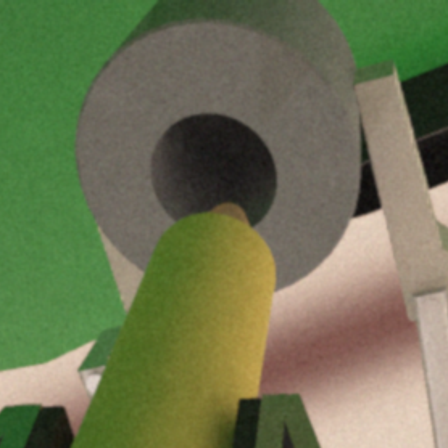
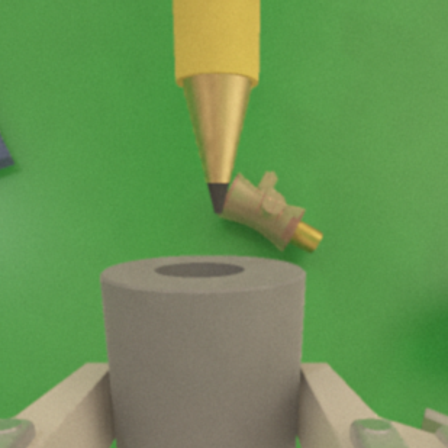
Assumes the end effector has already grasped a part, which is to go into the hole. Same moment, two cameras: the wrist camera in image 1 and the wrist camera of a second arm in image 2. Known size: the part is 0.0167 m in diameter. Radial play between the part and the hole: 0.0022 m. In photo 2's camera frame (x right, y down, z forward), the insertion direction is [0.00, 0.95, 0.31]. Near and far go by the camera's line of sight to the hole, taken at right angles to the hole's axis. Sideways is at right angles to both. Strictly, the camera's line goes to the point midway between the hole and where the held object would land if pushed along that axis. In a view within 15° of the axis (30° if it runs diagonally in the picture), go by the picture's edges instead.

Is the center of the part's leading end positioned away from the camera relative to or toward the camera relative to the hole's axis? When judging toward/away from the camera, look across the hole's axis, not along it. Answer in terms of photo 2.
toward

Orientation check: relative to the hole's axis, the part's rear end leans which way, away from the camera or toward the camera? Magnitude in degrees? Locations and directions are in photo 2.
0°

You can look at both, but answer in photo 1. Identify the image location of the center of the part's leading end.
x=233, y=203

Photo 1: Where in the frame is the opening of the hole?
x=214, y=177

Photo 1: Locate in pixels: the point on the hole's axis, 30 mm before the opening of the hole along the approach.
x=189, y=249

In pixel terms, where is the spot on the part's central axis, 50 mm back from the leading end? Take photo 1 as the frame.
x=189, y=361

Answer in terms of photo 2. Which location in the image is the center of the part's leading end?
x=218, y=213

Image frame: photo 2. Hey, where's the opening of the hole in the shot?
x=199, y=269

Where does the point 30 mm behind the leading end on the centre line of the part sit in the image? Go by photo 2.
x=217, y=57

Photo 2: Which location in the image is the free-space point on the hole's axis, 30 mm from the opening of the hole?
x=196, y=127

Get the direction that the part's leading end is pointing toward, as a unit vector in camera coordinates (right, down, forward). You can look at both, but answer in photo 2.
[0.00, 0.95, 0.31]

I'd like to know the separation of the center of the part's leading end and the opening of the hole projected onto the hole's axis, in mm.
13 mm

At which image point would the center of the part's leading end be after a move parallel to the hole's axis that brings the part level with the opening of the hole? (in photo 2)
x=218, y=269

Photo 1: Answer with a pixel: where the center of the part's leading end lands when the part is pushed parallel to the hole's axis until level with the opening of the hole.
x=241, y=176

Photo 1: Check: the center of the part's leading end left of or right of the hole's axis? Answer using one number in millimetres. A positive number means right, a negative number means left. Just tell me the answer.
4
